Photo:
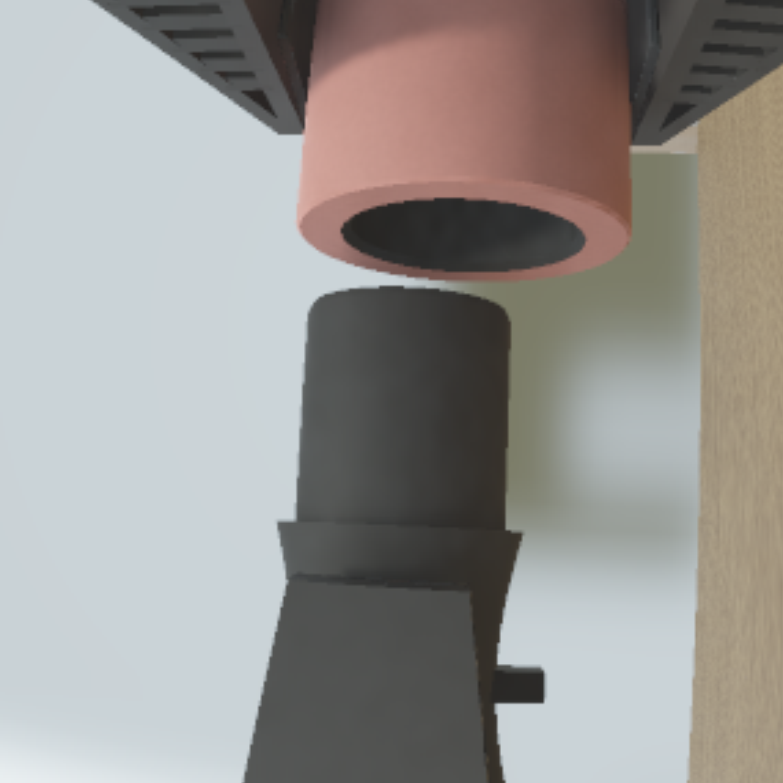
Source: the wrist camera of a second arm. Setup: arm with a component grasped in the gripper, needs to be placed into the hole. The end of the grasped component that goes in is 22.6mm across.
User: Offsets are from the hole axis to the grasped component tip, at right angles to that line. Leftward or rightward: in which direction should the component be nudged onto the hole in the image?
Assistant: Rightward
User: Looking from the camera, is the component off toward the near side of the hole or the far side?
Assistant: Far side
